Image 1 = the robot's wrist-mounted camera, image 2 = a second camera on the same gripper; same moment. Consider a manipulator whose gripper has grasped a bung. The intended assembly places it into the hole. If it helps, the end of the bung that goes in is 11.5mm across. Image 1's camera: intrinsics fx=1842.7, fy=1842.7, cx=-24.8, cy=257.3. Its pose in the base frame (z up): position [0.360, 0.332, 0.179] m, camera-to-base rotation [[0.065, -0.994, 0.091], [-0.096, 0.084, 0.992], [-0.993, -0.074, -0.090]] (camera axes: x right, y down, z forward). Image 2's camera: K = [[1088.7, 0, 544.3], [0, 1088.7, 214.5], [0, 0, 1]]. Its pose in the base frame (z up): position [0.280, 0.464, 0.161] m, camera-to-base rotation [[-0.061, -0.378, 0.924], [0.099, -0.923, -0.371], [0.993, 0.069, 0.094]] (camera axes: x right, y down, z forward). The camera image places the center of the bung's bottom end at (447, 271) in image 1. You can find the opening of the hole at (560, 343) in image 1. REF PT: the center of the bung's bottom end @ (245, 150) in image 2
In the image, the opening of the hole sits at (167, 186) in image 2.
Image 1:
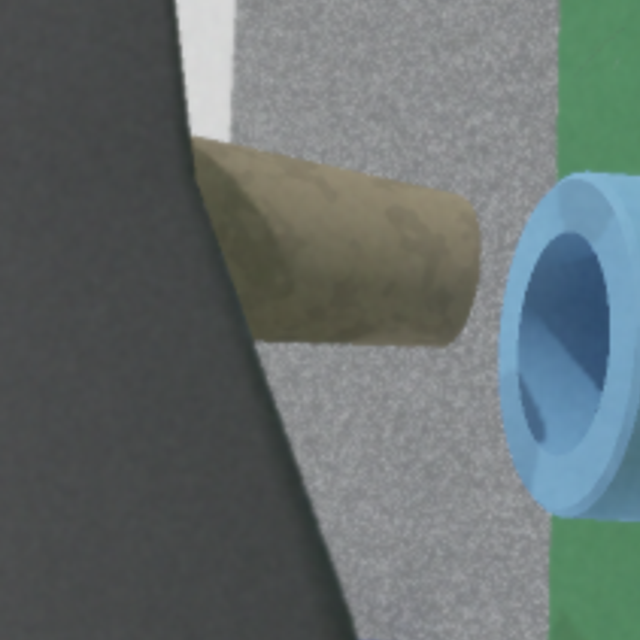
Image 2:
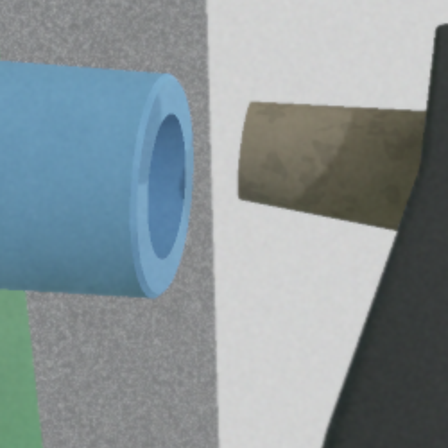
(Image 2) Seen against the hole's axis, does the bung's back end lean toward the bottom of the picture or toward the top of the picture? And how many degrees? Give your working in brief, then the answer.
Tip at (245, 150)
10 mm back along its center line: (361, 165)
If it were straight, that would be at (362, 159)
The difference has a component of 6.1 px toward the bottom of the picture
At about 11.4 px/mm, that's 6.1 / 11.4 = 0.5 mm
Its back end leans asin(0.5 / 10) = 3° that way, so its tip points toward the top of the picture
Final answer: 3° down
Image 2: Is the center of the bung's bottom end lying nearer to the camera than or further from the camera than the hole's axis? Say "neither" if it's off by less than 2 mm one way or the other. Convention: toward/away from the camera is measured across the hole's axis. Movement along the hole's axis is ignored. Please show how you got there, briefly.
Image 2: tip at (245, 150), hole at (167, 186)
Image 1: tip at (447, 271), hole at (560, 343)
Let g be the gap along the axis, d the offset away from image 2's camera, and s the offset downward in image 2
s ≈ -3.5 mm
In image 2 it looks 6.2 mm out along the axis: 0.97 g + 0.24 d = 6.2
In image 1 it looks -3.5 mm across the axis (down is positive): -0.96 d + 0.29 s = -3.5
Solving: g = 5.8 mm, d = 2.6 mm
Final answer: further
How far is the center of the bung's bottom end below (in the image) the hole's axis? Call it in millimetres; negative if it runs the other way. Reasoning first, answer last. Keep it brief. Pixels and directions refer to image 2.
Tip at (245, 150), hole at (167, 186)
Gap along the axis ≈ 5.7 mm
Pushed straight in, it lands at (178, 145)
Its miss has a component of 41.5 px toward the top of the picture
Scale that way ≈ 11.77 px/mm
Offset = 41.5 / 11.77 = 3.5 mm
Final answer: -3.5
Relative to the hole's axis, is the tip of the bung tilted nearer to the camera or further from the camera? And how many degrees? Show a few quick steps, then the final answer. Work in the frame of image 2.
Tip at (245, 150)
10 mm back along its center line: (361, 165)
If it were straight, that would be at (362, 159)
The difference has a component of 0.6 px further from the camera
At about 0.89 px/mm, that's 0.6 / 0.89 = 0.7 mm
Its back end leans asin(0.7 / 10) = 4° that way, so its tip points nearer to the camera
Final answer: 4° nearer
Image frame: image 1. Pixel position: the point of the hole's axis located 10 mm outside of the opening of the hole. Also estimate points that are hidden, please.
(382, 330)
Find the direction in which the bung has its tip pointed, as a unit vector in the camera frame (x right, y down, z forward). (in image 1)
[0.98, 0.12, 0.16]
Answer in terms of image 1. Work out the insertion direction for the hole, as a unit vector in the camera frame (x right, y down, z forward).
[0.99, 0.07, 0.09]
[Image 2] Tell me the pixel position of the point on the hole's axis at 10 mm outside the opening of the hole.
(289, 195)
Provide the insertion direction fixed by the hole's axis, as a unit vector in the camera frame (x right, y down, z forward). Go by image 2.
[-0.99, -0.07, -0.09]
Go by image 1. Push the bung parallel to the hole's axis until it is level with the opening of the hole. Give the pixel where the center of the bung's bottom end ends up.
(546, 278)
